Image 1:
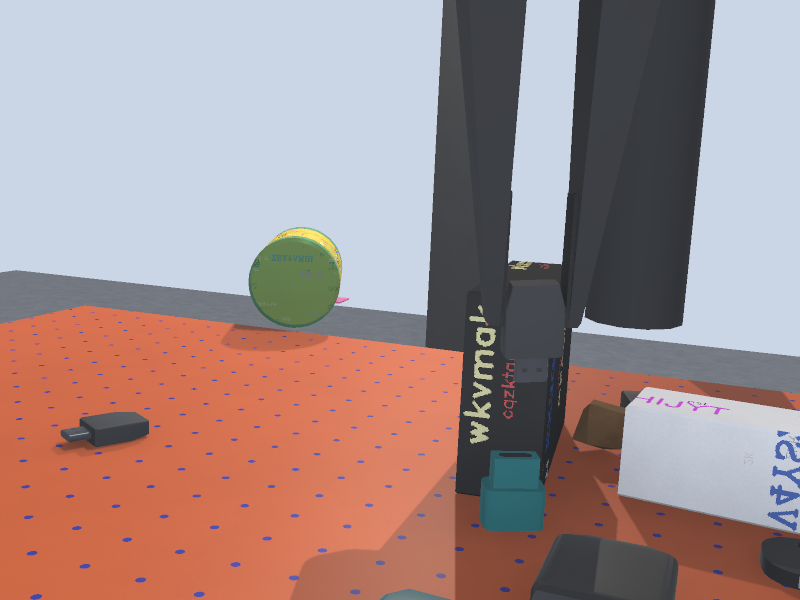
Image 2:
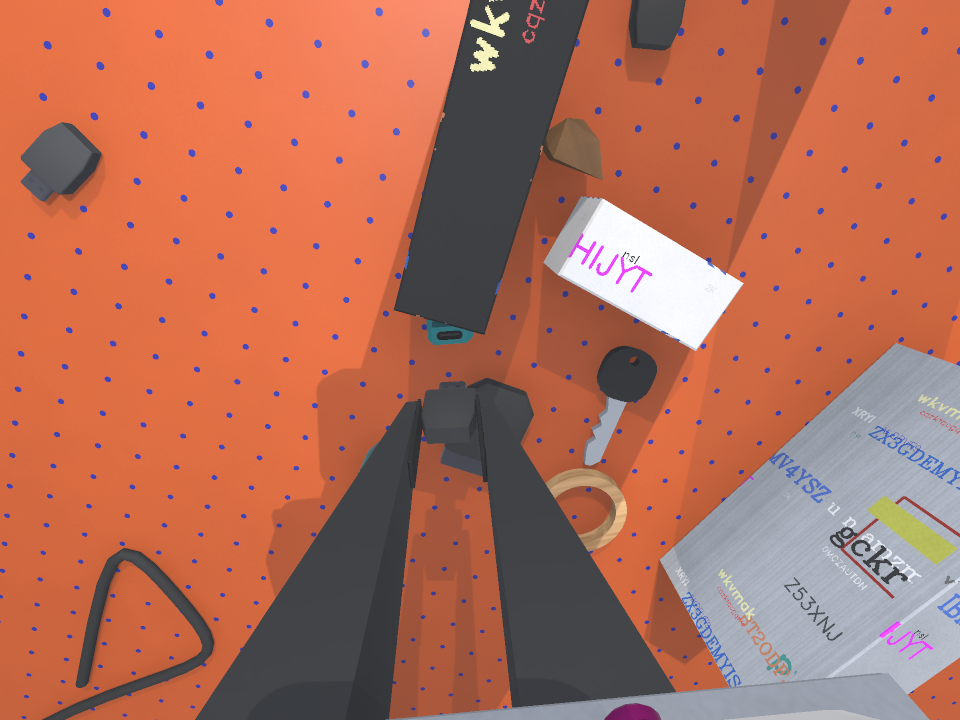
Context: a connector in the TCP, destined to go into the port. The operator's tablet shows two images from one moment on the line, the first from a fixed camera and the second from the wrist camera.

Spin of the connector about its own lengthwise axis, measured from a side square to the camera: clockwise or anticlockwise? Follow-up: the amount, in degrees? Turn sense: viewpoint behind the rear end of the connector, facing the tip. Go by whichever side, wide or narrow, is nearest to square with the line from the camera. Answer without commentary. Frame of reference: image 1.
13 deg anticlockwise

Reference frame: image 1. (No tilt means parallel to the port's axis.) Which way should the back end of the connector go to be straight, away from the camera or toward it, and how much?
Away from the camera, 9 degrees.

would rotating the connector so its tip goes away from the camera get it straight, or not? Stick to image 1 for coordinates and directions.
no

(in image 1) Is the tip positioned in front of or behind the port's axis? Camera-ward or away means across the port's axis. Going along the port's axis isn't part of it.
In front

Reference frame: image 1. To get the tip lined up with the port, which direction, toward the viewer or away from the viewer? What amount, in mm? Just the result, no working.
8.5 mm away

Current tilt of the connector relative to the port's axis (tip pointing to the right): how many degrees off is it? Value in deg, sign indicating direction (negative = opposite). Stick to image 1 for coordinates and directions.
+2
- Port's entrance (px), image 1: [515, 455]
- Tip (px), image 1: [530, 380]
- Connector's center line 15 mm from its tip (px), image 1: [532, 323]
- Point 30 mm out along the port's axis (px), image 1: [523, 342]
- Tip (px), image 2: [452, 384]
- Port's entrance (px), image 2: [449, 335]
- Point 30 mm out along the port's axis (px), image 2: [449, 366]
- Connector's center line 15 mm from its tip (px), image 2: [449, 412]
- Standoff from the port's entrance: 22.4 mm
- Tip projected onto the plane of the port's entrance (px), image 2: [452, 359]
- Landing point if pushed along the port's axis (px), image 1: [524, 467]

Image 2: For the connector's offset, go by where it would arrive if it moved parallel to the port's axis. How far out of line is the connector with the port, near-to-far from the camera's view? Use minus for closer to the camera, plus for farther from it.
+8.7 mm

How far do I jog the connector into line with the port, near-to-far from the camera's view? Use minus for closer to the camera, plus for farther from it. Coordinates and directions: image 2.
-8.7 mm
